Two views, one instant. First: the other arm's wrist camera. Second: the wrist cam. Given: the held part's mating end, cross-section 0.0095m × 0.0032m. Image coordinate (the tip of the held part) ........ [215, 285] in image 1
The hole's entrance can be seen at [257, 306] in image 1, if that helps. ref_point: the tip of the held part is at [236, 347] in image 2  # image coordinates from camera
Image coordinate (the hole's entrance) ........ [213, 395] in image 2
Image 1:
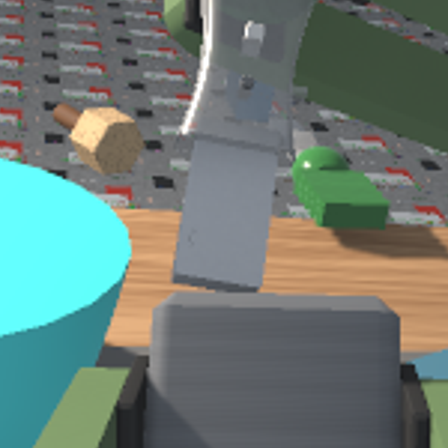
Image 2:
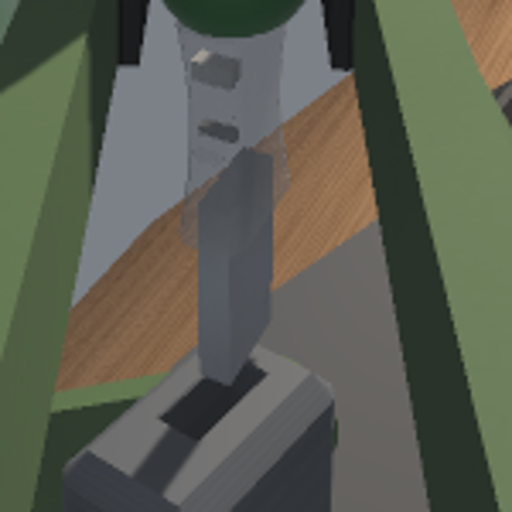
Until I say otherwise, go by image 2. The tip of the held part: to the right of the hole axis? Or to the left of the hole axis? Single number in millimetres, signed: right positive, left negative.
2
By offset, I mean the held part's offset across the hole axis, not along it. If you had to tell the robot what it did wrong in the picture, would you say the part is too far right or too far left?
I'd say it's too far right.
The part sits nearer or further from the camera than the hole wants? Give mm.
Further, 4 mm.
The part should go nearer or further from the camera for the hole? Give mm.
Nearer, 4 mm.
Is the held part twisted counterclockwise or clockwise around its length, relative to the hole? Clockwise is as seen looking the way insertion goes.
Counterclockwise
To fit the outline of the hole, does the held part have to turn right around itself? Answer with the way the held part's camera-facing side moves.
No
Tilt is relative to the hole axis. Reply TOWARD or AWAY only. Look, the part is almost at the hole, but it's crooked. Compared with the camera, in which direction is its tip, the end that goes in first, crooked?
AWAY
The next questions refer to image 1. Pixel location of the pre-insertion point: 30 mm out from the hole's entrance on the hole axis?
[265, 58]
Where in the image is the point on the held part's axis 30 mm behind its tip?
[249, 48]
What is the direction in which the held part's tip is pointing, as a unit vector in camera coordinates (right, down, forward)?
[-0.13, 0.90, -0.42]
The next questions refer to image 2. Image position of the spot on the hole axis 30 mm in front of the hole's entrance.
[215, 98]
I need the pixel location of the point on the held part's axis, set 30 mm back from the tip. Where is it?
[236, 74]
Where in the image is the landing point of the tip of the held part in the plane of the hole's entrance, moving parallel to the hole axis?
[236, 366]
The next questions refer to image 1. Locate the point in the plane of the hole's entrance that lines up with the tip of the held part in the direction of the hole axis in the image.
[214, 303]
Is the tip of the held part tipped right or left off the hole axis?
Left
